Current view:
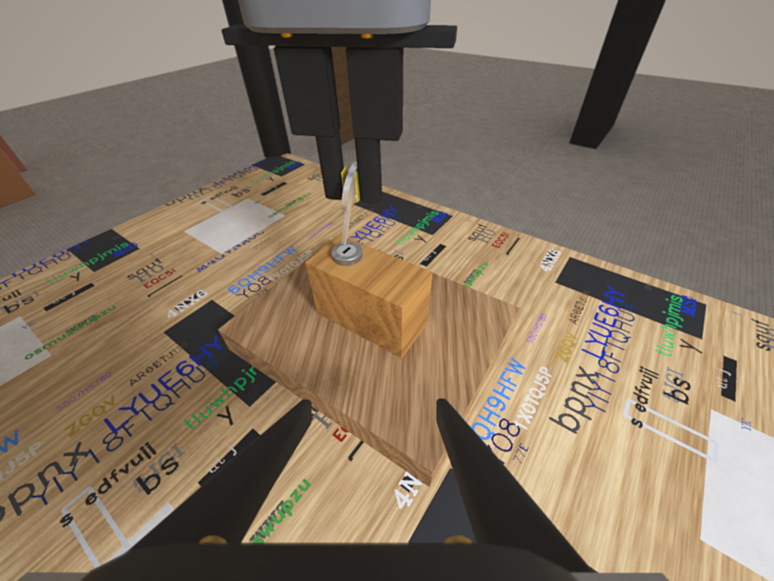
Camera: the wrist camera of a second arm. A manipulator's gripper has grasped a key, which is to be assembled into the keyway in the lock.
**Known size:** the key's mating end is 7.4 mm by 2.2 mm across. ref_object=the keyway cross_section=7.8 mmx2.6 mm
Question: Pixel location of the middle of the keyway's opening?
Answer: (346, 250)
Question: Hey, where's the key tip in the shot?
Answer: (344, 242)
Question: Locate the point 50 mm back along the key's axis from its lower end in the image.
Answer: (351, 182)
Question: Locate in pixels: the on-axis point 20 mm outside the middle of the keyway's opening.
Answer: (343, 226)
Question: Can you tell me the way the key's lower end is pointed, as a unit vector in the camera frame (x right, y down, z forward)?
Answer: [-0.18, 0.58, 0.79]
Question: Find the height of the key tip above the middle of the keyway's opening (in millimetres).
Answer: 9 mm
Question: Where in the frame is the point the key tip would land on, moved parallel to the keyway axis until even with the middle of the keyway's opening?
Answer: (345, 252)
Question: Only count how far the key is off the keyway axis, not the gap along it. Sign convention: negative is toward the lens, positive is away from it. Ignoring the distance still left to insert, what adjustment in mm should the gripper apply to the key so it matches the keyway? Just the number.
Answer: 2
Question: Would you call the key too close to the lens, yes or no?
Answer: Yes
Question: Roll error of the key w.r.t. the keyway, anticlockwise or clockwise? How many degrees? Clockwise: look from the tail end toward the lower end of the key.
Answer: Hard to tell from this view: probably between 6° anticlockwise and 43° anticlockwise. I'd look again from closer, or from another side.
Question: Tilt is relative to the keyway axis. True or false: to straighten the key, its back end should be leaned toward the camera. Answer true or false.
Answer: false
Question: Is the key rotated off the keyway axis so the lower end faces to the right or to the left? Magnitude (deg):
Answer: left, 10°
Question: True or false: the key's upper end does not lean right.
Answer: false
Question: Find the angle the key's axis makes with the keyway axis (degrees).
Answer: 15°
